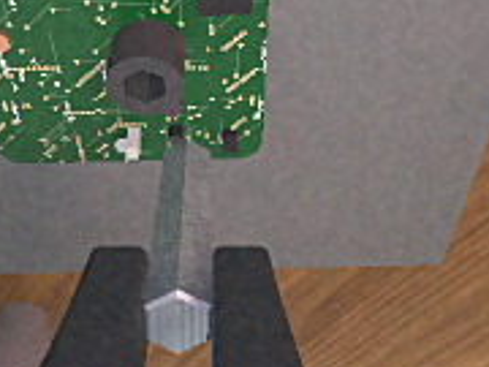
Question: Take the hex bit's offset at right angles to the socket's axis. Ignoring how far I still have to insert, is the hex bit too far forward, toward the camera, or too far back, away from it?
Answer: It's too far forward.

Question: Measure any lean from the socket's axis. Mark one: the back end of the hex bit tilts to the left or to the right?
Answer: left

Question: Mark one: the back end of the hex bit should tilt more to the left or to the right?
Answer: right

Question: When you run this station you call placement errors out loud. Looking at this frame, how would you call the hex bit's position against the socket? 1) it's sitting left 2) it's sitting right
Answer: 2

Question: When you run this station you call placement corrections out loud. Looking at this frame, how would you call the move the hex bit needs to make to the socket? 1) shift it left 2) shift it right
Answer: 1

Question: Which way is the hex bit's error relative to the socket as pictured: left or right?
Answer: Right

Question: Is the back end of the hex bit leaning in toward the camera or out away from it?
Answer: toward

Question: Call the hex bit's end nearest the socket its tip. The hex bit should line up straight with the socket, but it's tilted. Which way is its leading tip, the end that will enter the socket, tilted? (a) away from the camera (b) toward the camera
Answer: a

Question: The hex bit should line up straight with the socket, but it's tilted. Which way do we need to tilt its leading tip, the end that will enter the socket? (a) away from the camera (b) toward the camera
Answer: b
